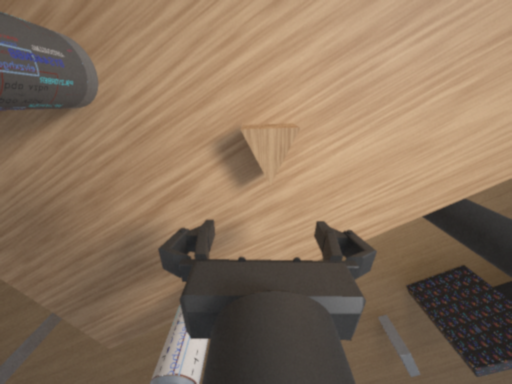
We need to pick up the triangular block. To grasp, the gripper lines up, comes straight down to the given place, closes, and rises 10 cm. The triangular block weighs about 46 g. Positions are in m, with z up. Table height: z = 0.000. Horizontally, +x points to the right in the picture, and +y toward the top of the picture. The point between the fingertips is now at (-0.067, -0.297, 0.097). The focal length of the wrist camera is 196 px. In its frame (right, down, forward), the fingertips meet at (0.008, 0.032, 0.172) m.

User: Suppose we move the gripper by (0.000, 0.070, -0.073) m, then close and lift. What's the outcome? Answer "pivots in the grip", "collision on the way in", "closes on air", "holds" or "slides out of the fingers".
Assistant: holds

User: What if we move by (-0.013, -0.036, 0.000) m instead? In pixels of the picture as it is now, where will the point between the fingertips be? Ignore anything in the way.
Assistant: (250, 260)

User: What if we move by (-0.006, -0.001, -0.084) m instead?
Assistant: (257, 190)
